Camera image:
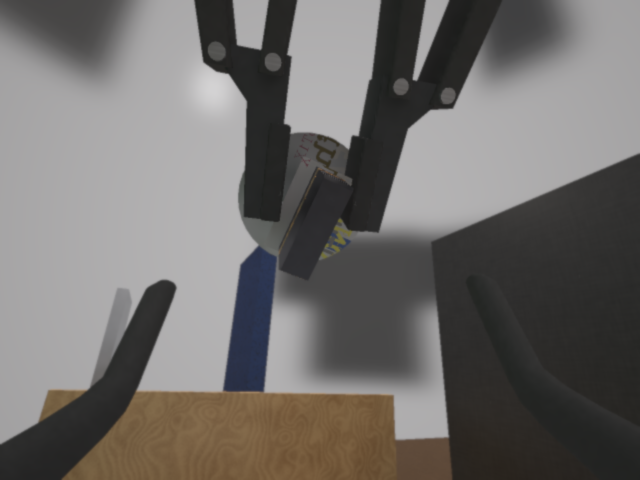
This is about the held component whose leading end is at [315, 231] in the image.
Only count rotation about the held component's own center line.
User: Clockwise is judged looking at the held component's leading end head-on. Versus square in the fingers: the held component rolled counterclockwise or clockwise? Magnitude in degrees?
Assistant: clockwise, 17 degrees
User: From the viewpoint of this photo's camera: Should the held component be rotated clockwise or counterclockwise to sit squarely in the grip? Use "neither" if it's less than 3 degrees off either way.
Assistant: counterclockwise
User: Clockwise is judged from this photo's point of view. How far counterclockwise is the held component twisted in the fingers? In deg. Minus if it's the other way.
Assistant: -17
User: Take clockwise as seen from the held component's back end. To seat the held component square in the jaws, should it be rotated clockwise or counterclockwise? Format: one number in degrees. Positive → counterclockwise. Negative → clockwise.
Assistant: -17
